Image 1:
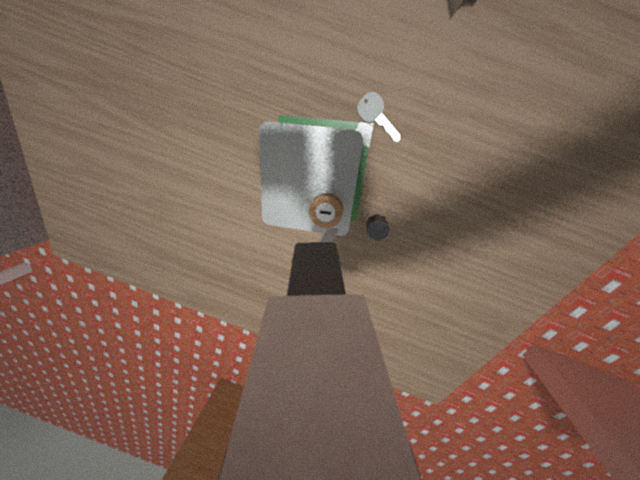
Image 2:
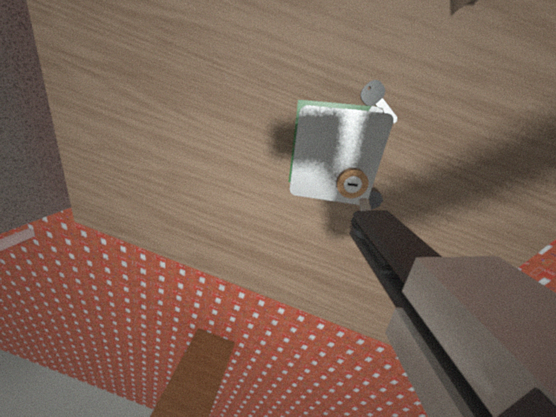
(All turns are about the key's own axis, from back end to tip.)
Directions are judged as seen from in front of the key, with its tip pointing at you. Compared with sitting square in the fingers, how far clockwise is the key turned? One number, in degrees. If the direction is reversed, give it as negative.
0.2

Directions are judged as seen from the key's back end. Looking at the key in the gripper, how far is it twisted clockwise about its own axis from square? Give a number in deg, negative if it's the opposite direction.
-0.2
